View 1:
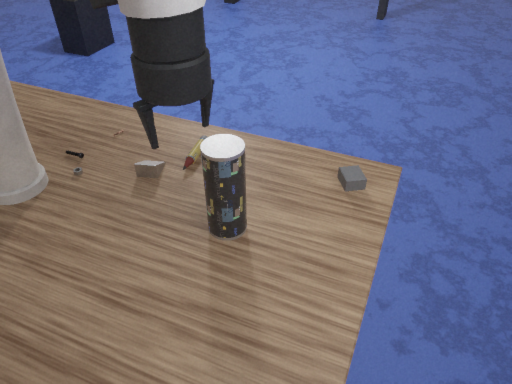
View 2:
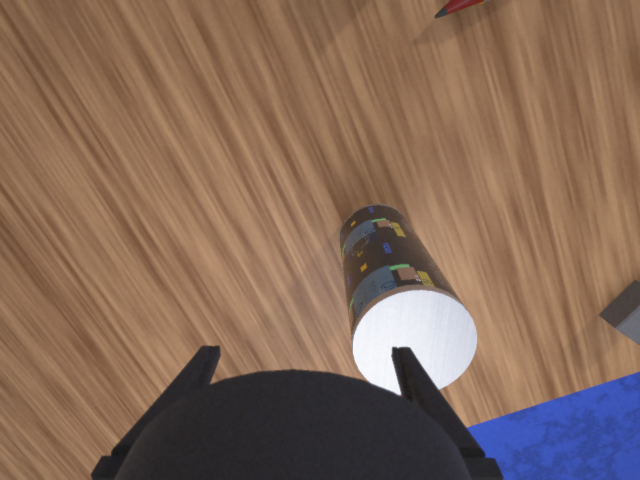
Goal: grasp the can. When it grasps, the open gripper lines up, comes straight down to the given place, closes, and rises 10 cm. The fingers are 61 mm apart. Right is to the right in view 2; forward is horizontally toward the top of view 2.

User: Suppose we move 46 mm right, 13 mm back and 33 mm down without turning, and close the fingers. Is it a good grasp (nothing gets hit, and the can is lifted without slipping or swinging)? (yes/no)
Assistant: yes

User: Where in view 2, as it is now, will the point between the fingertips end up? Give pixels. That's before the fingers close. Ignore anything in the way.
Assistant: (412, 331)

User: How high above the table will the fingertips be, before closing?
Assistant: 126 mm
